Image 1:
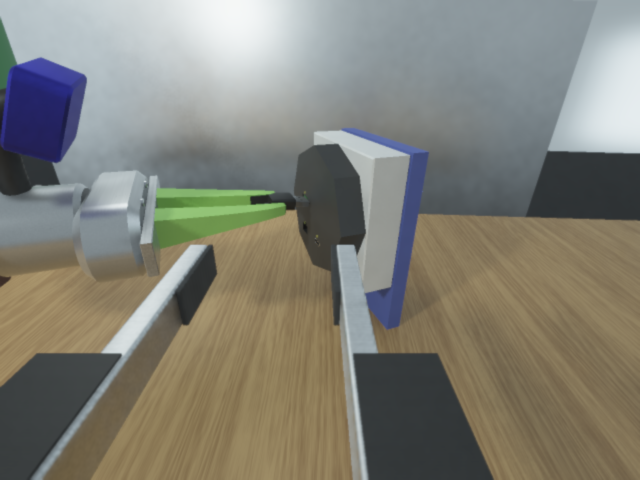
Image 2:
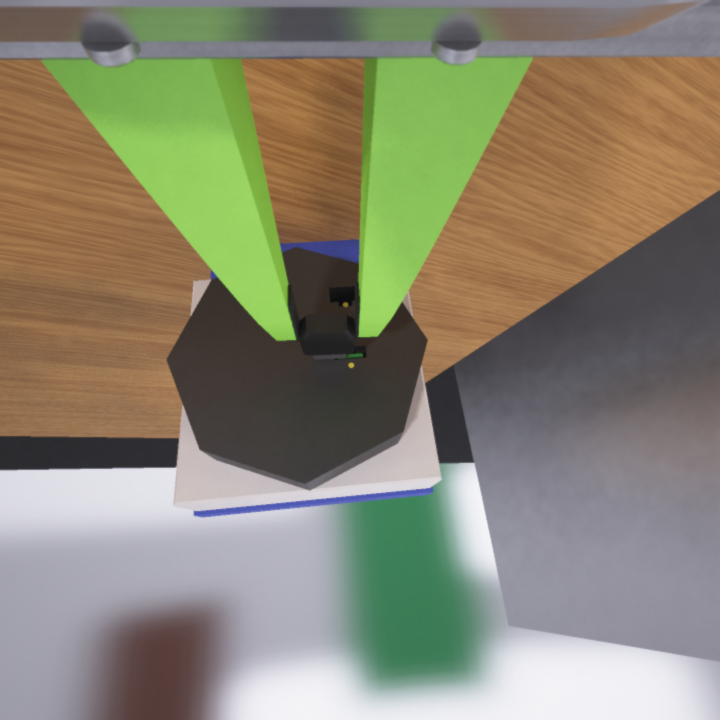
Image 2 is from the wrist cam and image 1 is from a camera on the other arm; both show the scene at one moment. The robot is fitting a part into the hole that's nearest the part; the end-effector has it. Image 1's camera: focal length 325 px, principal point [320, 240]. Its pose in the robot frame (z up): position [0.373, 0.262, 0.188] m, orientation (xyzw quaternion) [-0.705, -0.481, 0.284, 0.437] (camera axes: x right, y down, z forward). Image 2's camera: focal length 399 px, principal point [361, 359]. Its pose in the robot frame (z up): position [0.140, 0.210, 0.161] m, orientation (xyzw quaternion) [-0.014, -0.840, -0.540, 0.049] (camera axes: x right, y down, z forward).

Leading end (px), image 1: [306, 201]
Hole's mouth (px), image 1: [305, 198]
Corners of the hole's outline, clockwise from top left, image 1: [302, 193], [307, 198], [307, 204], [302, 199]
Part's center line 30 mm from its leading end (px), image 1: [270, 200]
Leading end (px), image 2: [329, 353]
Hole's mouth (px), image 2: [350, 352]
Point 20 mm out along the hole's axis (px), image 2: [350, 327]
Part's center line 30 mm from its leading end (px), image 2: [326, 323]
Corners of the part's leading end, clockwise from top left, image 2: [313, 348], [345, 347], [345, 358], [313, 359]
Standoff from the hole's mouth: 2 mm
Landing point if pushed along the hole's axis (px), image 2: [329, 355]
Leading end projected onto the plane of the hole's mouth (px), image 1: [308, 201]

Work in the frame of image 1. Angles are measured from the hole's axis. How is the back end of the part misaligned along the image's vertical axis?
Tilted up

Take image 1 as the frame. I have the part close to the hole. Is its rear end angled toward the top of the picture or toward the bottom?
Top

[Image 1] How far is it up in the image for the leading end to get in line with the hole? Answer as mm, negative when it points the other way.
3

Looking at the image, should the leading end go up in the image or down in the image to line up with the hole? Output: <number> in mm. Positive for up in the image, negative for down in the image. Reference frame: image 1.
3

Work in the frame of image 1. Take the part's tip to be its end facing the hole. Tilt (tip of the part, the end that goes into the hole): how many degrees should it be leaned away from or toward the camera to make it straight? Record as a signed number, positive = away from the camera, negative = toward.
-3°

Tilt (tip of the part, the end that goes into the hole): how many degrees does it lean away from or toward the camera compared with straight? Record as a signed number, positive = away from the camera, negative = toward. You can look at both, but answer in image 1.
3°

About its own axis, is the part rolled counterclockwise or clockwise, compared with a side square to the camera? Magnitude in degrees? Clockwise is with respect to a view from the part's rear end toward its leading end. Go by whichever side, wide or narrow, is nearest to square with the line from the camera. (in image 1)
Can't tell exactly from this view: probably between 27° clockwise and 4° counterclockwise. A closer look or another angle would help.

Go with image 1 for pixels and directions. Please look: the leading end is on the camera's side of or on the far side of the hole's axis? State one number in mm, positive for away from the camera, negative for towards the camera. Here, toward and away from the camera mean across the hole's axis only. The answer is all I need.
-7

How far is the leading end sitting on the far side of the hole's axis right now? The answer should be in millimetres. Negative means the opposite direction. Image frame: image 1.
-7

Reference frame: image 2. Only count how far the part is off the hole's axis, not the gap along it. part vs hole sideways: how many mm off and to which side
8 mm, left

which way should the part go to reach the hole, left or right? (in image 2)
right
